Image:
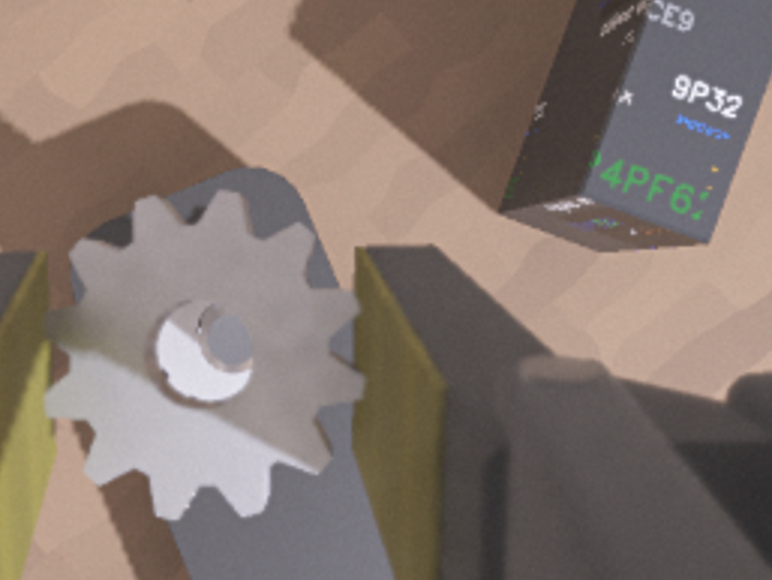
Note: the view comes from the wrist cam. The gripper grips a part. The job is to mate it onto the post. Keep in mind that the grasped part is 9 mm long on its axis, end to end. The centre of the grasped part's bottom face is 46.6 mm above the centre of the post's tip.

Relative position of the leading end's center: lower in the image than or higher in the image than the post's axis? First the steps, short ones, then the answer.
Leading end at [208, 349], post at [233, 339]
Gap along the axis ≈ 46.6 mm
Pushed straight on, it lands at [206, 331]
Its miss has a component of 7.9 px toward the top of the picture
Scale that way ≈ 7.26 px/mm
Offset = 7.9 / 7.26 = 1.1 mm
Answer: Higher
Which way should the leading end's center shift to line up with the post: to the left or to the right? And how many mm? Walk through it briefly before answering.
Leading end at [208, 349], post at [233, 339]
Gap along the axis ≈ 46.6 mm
Pushed straight on, it lands at [206, 331]
Its miss has a component of 27.1 px to the left
Scale that way ≈ 7.25 px/mm
Offset = 27.1 / 7.25 = 3.7 mm
Answer: Right, 3.7 mm
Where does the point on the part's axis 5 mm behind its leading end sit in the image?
[202, 352]
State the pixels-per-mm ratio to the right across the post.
7.3
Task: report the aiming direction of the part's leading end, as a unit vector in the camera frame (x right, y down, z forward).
[0.12, 0.03, 0.99]
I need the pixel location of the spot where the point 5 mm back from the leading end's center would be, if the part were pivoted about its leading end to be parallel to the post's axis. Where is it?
[208, 352]
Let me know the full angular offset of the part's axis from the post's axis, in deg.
6°
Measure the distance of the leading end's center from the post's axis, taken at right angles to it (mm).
3.9 mm
